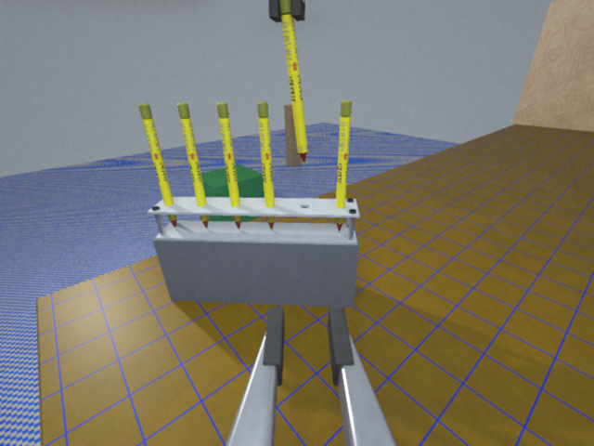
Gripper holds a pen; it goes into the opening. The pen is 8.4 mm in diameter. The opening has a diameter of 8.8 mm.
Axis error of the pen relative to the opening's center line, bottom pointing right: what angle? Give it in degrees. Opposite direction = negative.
6
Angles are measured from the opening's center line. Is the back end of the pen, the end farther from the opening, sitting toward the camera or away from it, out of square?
Toward the camera
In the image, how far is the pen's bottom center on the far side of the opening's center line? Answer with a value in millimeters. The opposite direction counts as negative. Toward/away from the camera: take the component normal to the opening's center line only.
0
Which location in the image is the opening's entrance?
(304, 206)
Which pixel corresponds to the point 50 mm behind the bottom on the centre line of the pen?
(297, 103)
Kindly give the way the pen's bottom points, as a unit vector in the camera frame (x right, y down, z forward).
[0.12, 0.85, 0.51]
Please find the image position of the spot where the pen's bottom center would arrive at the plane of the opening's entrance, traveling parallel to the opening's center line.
(304, 206)
